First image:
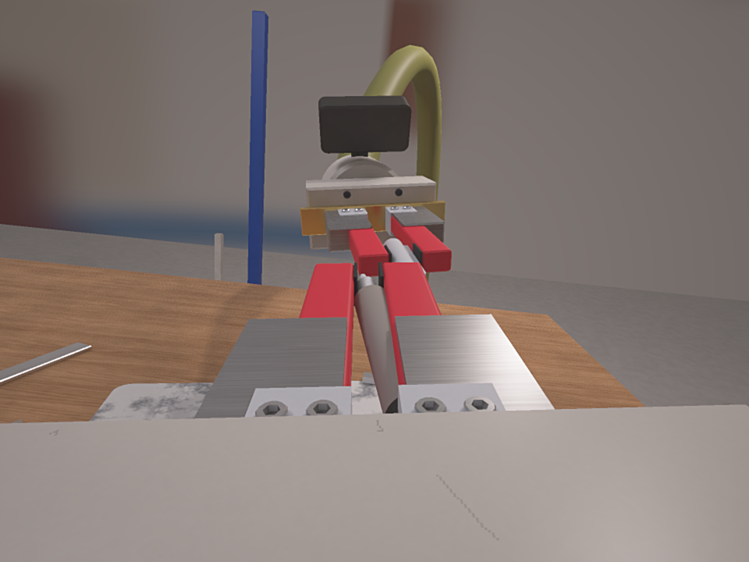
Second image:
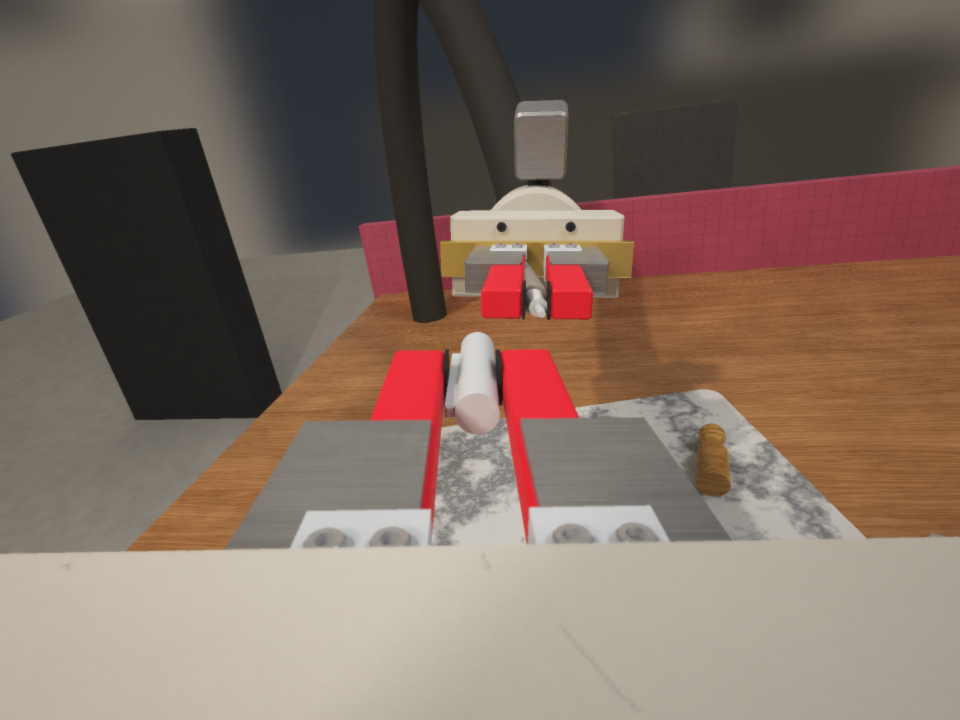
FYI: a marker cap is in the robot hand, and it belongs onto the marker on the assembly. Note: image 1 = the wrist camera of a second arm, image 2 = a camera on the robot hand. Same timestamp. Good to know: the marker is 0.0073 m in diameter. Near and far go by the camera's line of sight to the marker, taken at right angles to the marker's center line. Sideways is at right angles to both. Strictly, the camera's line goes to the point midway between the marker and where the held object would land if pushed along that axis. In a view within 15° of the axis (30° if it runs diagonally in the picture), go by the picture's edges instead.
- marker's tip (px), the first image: (362, 276)
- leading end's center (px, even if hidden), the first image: (414, 287)
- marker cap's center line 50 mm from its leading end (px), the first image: (393, 248)
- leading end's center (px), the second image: (477, 347)
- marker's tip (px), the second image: (542, 314)
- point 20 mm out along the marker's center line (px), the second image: (551, 332)
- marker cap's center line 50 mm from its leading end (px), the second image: (477, 412)
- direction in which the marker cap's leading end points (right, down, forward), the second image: [0.00, -0.32, 0.95]
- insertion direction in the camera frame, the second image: [-0.03, -0.34, 0.94]
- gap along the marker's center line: 7.3 mm
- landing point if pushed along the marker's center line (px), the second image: (476, 340)
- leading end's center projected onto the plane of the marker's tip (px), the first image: (418, 294)

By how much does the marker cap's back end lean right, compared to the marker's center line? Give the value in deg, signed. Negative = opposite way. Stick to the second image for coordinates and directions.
-1

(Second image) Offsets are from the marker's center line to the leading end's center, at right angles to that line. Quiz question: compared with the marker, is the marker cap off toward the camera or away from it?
Away from it

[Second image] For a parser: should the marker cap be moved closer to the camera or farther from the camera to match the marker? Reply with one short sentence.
It should be moved closer to the camera.

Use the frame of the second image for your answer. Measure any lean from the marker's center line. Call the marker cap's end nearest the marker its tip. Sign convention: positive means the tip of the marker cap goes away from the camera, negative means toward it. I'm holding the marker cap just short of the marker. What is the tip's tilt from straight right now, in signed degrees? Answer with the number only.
2

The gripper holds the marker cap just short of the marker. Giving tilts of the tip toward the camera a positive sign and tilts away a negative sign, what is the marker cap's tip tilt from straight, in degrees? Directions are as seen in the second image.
-2°

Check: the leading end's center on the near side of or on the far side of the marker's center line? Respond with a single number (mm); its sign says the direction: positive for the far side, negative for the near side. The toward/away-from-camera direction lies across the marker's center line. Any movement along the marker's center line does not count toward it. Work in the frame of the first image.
17.0

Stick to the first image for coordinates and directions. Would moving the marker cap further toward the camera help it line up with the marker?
Yes

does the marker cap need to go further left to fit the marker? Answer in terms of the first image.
yes

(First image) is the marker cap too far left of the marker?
no
